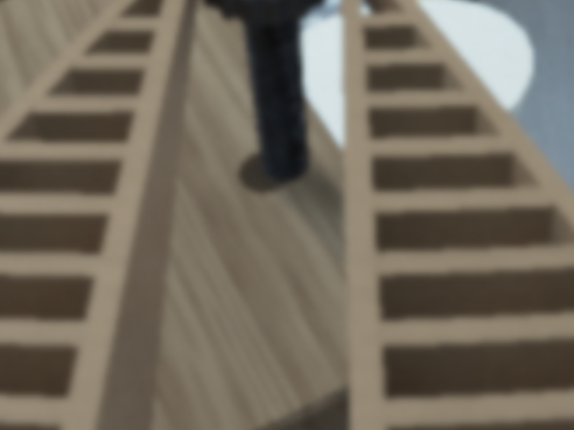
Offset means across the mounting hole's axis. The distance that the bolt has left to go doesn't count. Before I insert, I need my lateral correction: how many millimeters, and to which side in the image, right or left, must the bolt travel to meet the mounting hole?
3.3 mm, left
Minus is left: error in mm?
3.3 mm
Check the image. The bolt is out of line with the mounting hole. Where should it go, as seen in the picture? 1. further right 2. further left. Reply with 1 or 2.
2
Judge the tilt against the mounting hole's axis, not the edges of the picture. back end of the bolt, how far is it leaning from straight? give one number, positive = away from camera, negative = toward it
-6°
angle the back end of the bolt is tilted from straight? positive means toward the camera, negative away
+6°
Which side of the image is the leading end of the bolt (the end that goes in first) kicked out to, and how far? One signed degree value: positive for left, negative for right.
4°
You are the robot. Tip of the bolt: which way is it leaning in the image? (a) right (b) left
b
